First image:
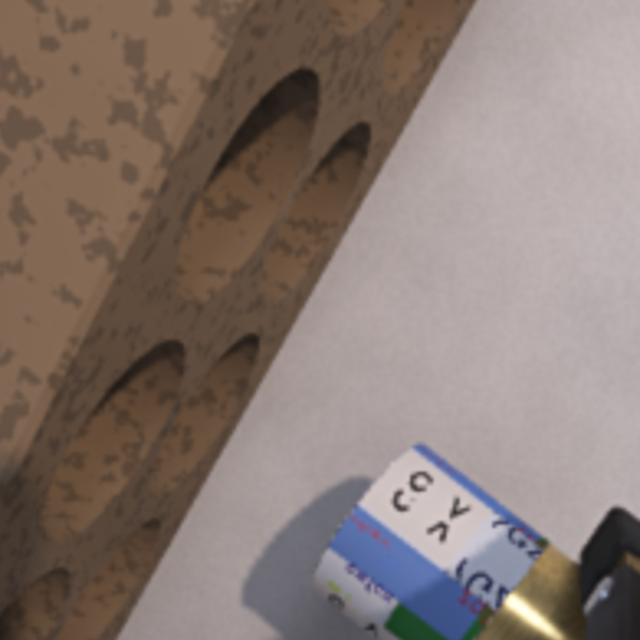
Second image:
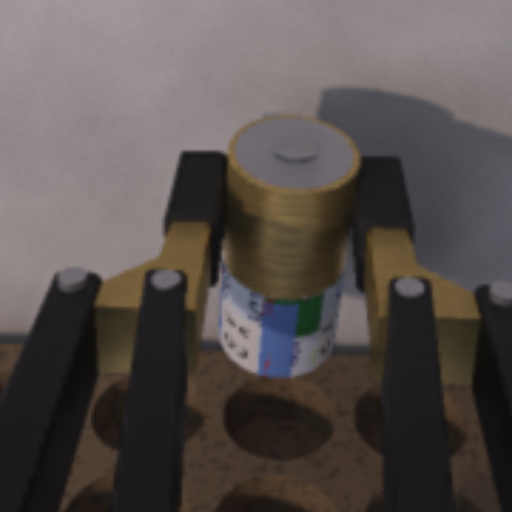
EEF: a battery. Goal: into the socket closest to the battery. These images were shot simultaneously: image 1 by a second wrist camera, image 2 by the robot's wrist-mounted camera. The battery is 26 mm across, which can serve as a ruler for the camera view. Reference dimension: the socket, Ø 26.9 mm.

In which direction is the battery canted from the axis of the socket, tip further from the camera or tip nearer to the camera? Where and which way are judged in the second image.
further
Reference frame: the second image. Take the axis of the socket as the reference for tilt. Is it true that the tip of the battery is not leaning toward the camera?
Yes
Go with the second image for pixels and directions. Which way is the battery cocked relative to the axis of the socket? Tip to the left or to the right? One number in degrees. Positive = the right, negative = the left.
-2.7
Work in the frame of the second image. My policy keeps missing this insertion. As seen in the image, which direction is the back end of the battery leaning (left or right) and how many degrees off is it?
Right, 2.7 degrees
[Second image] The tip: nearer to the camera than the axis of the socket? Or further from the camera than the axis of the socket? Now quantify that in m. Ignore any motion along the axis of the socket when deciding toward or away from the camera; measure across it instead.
nearer, 0.0017 m
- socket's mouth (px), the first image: (205, 417)
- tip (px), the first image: (367, 515)
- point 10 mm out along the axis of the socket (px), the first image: (268, 457)
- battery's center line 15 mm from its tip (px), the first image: (451, 580)
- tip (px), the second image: (277, 331)
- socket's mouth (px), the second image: (279, 415)
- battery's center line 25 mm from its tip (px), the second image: (285, 247)
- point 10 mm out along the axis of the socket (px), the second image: (280, 382)
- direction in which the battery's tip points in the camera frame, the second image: [-0.07, 0.86, 0.50]
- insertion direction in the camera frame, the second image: [-0.03, 0.93, 0.37]
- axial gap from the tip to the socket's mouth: 0.0258 m
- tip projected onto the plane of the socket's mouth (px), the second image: (274, 420)
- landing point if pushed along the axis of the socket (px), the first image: (205, 411)
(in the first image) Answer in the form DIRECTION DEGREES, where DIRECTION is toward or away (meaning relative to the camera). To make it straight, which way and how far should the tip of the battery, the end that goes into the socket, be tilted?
toward 7.1
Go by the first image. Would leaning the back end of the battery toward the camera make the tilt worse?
Yes
